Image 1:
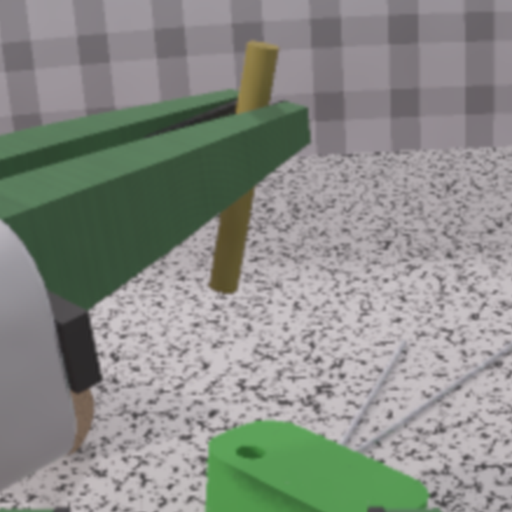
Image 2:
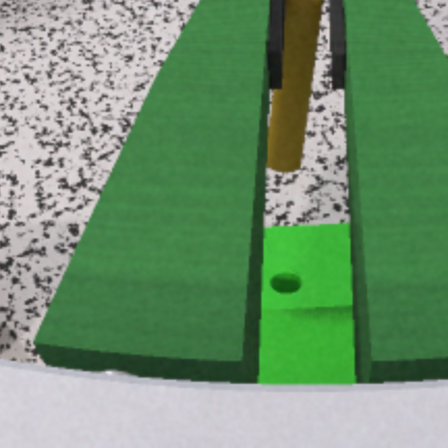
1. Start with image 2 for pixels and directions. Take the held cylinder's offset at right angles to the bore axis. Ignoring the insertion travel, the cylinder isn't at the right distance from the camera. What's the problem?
It's too close to the camera.
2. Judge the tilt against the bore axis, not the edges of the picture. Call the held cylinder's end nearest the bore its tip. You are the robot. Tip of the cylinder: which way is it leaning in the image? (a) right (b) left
b
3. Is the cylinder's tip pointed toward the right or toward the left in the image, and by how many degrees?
Toward the left, 7°
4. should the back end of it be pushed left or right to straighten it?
left
